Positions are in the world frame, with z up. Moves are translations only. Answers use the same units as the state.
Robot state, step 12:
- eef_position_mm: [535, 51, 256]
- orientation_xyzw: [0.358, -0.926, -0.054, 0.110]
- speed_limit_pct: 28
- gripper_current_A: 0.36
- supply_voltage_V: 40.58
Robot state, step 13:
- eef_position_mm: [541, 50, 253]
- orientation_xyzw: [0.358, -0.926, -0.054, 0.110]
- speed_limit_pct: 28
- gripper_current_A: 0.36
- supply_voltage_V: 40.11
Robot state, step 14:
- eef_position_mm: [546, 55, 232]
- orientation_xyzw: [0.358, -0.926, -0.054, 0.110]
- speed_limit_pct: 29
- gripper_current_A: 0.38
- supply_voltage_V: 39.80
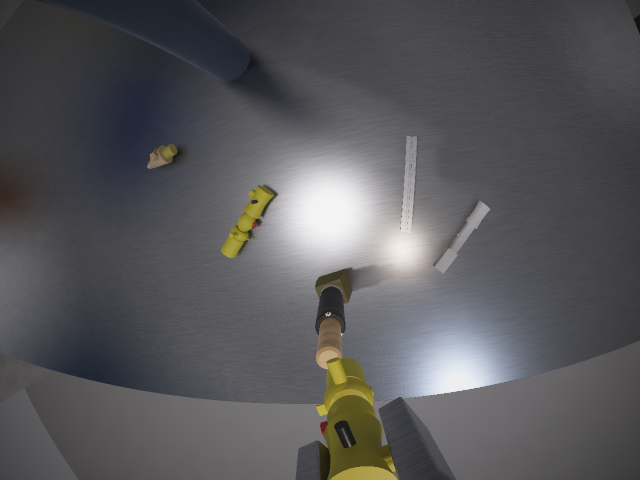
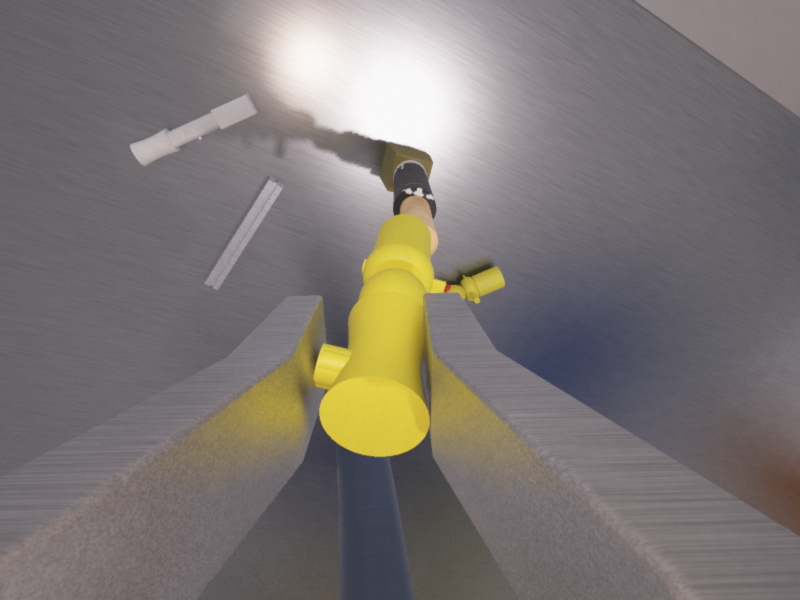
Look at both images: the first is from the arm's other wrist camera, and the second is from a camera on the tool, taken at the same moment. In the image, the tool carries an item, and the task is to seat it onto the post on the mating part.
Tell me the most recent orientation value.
[0.358, -0.926, -0.054, 0.110]
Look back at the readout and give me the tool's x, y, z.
[546, 55, 232]
